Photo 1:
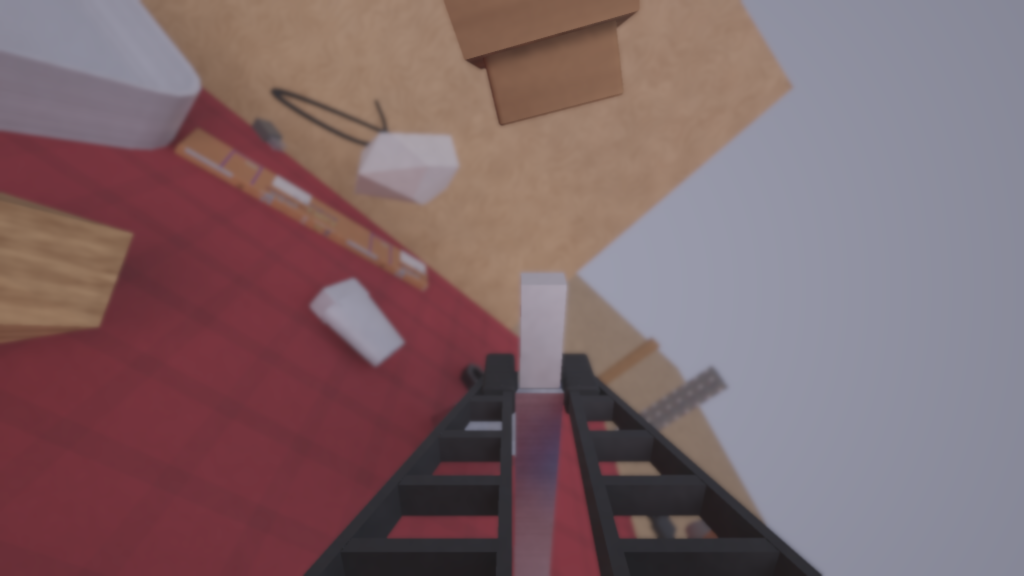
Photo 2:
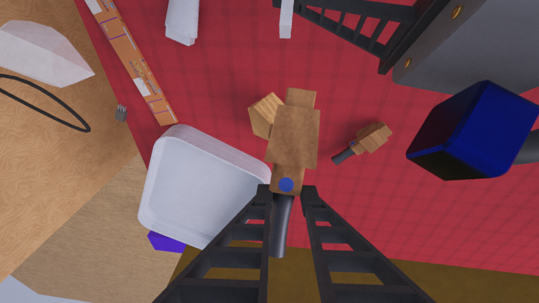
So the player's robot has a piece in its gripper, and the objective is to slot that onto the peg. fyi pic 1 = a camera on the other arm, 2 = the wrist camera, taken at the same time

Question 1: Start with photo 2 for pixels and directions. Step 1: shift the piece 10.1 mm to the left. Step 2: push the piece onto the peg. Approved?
No. Tilt the piece's tail end 4° to the right and 14° nearer to the camera, pivoting on its leading end. Then make that move, and guide it straight on.
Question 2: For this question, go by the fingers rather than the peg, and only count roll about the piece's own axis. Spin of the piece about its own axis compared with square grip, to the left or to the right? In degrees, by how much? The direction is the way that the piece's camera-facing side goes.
3° left
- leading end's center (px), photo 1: (557, 110)
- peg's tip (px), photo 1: (543, 278)
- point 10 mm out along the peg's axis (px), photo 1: (545, 231)
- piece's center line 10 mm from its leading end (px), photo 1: (543, 29)
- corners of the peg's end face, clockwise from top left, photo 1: (520, 272), (564, 272), (567, 285), (521, 285)
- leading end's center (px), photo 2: (300, 92)
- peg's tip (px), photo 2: (285, 31)
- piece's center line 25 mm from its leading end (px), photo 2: (291, 145)
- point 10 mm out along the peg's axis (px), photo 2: (283, 49)
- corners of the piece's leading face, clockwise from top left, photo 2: (287, 86), (316, 91), (311, 98), (286, 94)
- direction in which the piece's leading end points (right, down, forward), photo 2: [0.15, -0.99, -0.07]
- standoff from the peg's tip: 32.0 mm
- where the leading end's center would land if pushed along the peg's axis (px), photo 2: (305, 32)
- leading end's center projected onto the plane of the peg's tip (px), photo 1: (548, 304)
